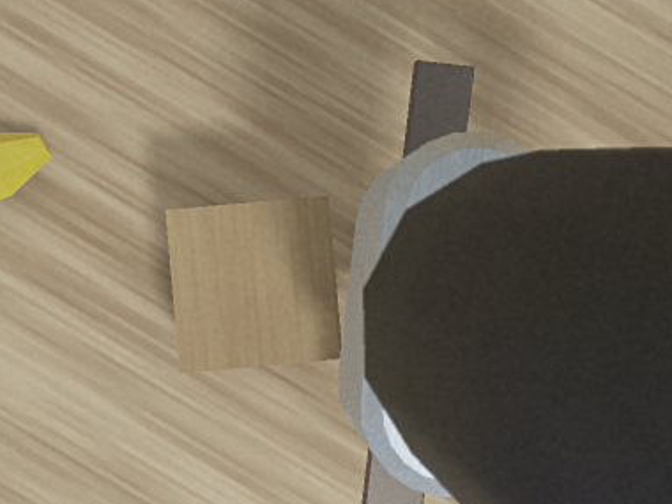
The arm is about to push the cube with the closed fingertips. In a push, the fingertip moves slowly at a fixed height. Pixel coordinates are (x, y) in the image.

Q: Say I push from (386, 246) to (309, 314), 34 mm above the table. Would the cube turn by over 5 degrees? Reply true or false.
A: true
